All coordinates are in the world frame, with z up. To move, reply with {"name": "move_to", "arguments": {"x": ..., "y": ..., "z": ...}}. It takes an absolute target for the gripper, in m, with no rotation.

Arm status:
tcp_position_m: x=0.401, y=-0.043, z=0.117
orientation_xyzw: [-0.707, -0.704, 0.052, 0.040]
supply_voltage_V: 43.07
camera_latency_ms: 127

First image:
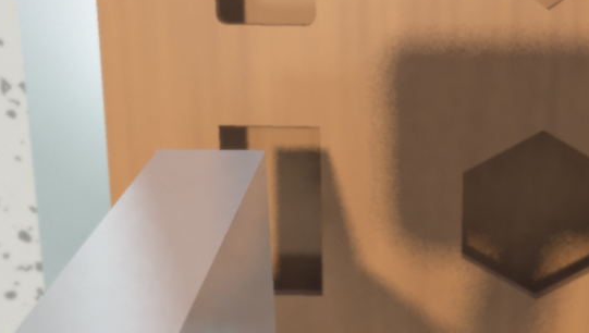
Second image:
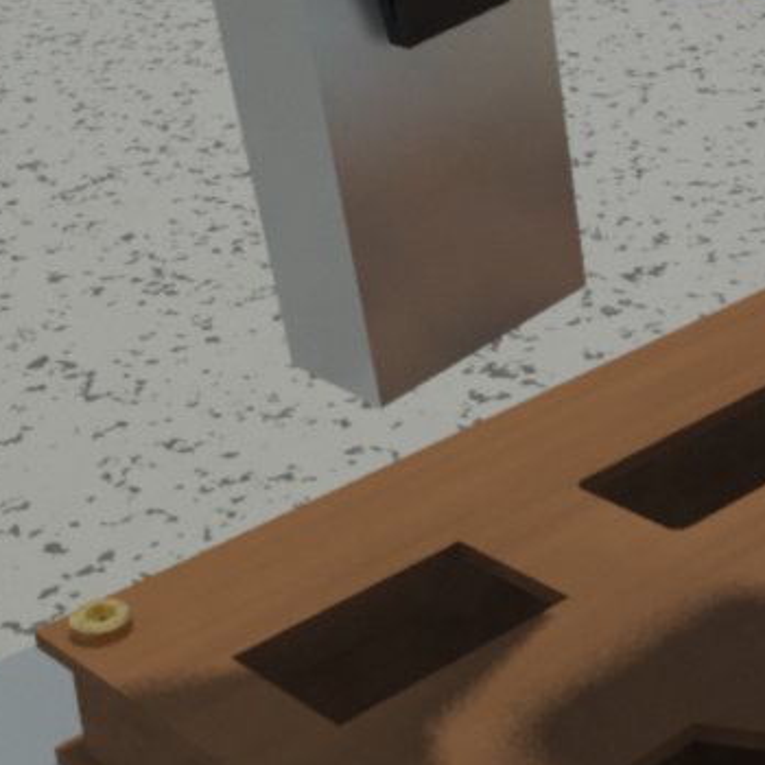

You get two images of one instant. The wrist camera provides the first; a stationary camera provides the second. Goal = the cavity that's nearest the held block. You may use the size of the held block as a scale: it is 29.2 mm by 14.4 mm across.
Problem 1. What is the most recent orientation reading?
[-0.707, -0.704, 0.052, 0.040]
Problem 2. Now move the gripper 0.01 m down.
{"name": "move_to", "arguments": {"x": 0.401, "y": -0.043, "z": 0.107}}
